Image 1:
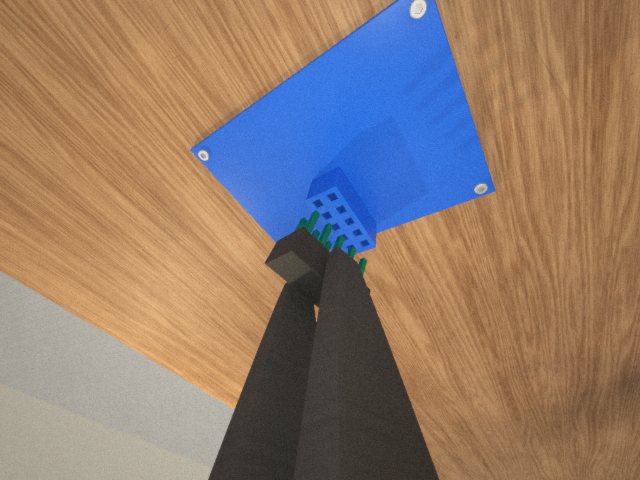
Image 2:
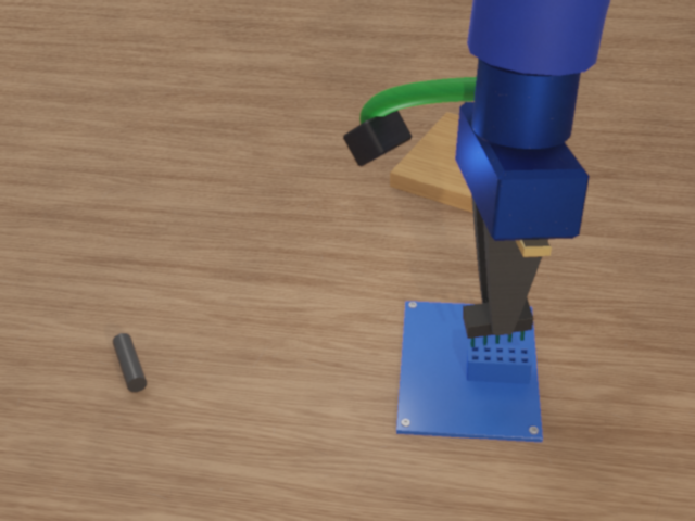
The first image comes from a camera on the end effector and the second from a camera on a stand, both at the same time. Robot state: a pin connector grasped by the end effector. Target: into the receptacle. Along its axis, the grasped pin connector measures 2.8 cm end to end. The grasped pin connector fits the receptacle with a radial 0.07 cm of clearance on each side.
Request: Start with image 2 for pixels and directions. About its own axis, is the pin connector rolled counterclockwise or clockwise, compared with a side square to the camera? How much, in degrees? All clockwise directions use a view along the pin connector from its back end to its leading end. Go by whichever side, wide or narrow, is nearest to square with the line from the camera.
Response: counterclockwise, 16°
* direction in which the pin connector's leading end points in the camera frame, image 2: [0.07, 0.64, 0.76]

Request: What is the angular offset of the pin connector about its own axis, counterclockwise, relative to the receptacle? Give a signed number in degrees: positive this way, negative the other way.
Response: +11

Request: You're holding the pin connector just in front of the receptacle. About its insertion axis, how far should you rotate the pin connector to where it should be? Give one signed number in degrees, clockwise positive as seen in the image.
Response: +11°
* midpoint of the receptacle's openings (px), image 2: [499, 354]
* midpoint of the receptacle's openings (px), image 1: [342, 224]
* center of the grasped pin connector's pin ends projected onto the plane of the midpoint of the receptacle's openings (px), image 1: [338, 219]
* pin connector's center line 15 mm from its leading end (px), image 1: [324, 265]
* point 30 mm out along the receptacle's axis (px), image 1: [335, 270]
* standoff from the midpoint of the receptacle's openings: 15 mm
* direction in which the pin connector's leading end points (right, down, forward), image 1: [0.31, -0.70, 0.64]
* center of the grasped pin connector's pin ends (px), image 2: [495, 337]

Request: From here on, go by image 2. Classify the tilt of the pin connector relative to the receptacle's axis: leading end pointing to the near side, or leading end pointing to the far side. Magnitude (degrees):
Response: far side, 10°
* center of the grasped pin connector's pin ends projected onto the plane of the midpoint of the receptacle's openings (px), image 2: [494, 353]
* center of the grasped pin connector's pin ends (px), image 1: [334, 240]
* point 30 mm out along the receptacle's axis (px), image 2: [503, 320]
